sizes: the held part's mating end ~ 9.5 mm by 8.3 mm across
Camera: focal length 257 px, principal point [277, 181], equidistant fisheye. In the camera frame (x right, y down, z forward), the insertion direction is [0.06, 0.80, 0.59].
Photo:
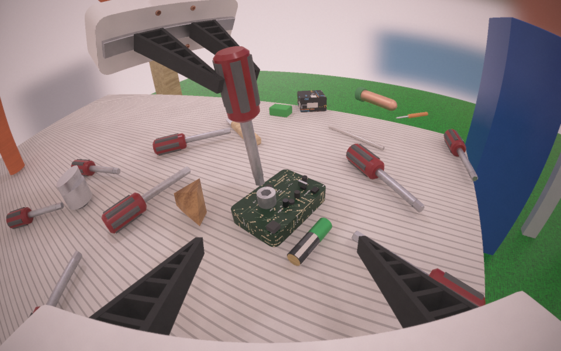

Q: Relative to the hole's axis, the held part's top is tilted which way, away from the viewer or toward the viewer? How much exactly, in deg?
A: Toward, 8°

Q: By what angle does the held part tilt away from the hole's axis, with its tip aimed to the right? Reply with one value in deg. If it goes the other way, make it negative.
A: 4

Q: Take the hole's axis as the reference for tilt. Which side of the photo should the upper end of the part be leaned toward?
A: The right.

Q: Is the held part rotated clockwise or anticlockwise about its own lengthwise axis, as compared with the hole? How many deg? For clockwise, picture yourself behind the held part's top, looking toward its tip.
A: Hard to tell from this view: probably between 40° clockwise and 4° clockwise. A closer look or another angle would help.

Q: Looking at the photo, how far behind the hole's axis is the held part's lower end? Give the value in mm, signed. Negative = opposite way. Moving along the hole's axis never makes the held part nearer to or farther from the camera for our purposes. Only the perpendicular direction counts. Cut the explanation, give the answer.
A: 7

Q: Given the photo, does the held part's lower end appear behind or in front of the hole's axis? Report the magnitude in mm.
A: Behind, 7 mm
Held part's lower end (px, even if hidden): [260, 183]
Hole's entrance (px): [266, 192]
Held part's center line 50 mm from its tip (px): [249, 139]
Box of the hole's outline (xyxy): [260, 189, 271, 195]
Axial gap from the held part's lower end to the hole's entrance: 6 mm
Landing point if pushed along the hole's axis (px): [260, 188]
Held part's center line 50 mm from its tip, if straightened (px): [254, 134]
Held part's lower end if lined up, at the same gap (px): [265, 187]
